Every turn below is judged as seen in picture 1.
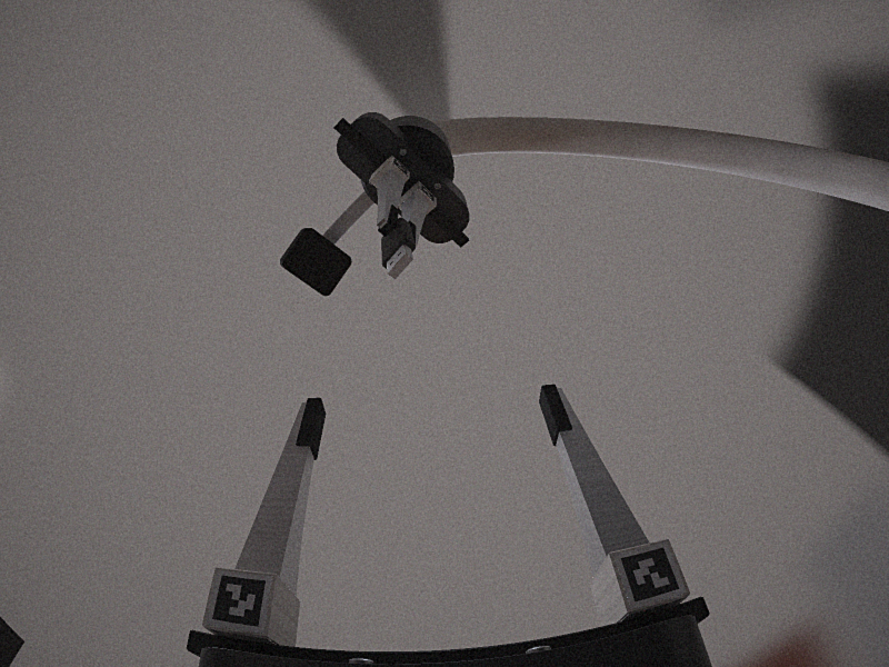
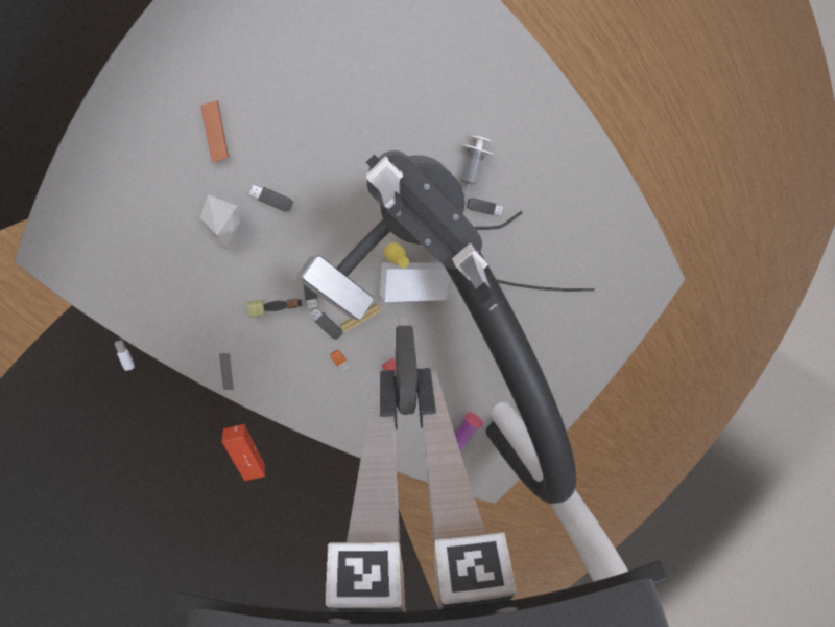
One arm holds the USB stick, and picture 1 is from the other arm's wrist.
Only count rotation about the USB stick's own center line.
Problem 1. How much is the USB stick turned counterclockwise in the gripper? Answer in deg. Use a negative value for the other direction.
4
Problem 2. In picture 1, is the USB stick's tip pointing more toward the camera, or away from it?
toward
